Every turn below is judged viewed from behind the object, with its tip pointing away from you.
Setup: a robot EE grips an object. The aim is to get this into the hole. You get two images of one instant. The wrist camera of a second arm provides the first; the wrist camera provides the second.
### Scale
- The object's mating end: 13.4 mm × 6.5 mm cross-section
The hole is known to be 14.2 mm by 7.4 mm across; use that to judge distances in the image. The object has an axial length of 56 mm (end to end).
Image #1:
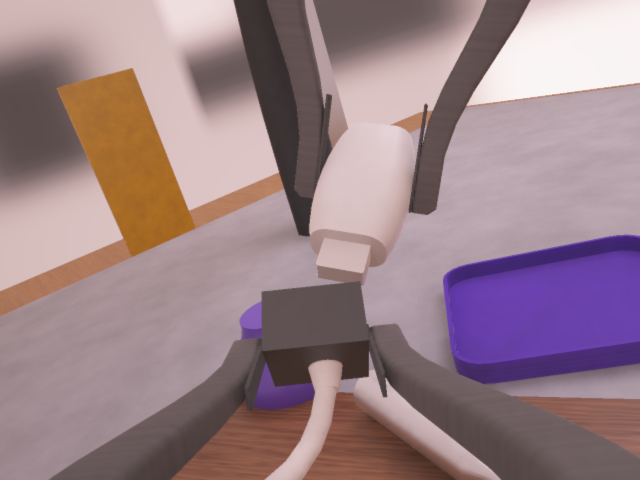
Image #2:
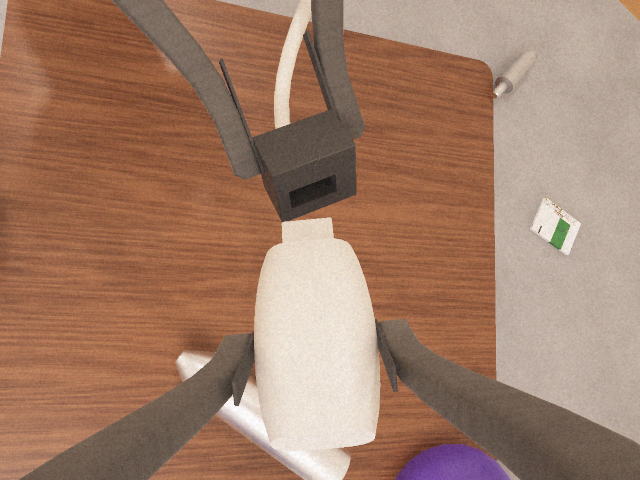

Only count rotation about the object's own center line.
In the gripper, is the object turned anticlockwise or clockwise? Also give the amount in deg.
0.0°
